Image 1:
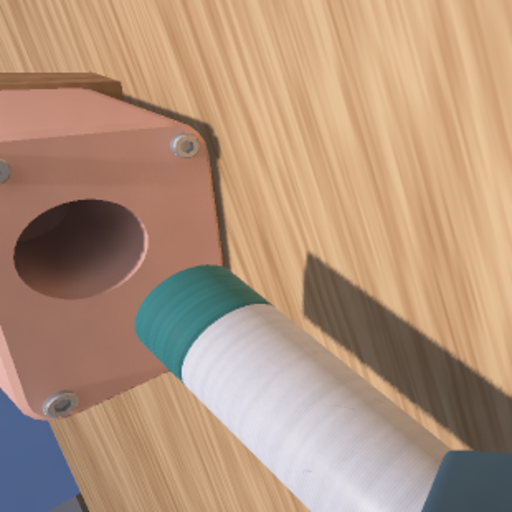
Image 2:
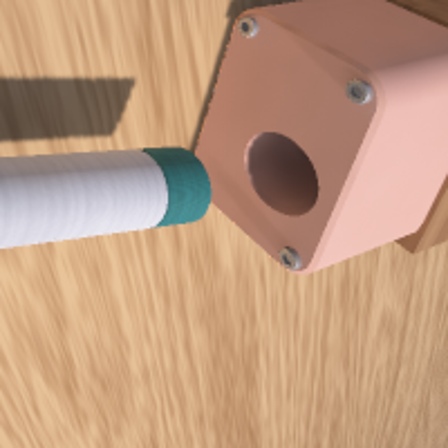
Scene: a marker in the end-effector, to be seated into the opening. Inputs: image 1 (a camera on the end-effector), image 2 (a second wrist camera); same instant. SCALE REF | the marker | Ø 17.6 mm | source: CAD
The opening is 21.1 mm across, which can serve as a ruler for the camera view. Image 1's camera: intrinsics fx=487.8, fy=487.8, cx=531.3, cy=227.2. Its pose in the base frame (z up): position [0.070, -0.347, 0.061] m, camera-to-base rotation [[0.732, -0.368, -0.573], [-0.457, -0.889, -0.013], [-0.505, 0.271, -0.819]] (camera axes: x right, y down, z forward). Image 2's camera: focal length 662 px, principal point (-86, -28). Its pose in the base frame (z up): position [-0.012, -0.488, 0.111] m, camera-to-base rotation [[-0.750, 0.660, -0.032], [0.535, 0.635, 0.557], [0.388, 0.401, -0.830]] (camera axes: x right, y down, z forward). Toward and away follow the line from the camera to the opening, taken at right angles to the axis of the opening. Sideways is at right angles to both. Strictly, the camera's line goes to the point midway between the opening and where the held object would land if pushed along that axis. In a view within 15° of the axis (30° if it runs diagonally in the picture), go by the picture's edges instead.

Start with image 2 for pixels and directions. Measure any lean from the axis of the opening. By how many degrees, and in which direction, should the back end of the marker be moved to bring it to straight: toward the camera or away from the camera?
8.3°, away from the camera
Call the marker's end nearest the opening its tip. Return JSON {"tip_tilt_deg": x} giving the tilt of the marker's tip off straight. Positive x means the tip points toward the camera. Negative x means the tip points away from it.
{"tip_tilt_deg": -8.3}
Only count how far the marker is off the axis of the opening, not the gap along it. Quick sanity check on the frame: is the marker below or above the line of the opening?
Above
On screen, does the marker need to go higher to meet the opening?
No
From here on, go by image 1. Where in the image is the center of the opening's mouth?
(87, 249)
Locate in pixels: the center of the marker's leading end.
(187, 304)
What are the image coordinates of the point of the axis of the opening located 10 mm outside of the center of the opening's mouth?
(111, 266)
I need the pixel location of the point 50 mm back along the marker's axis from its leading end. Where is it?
(383, 478)
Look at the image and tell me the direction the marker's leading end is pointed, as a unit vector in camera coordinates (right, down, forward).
[-0.82, -0.45, 0.35]
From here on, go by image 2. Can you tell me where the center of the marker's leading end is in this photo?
(183, 183)
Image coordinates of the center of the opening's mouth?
(279, 173)
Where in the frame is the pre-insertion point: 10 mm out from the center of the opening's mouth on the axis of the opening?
(251, 181)
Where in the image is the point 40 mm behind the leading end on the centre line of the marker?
(51, 196)
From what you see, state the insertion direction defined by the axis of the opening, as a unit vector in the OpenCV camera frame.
[0.92, -0.10, 0.38]
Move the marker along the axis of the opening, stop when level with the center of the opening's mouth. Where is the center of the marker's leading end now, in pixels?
(270, 158)
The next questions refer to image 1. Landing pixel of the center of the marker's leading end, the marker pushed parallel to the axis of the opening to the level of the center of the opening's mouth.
(109, 253)
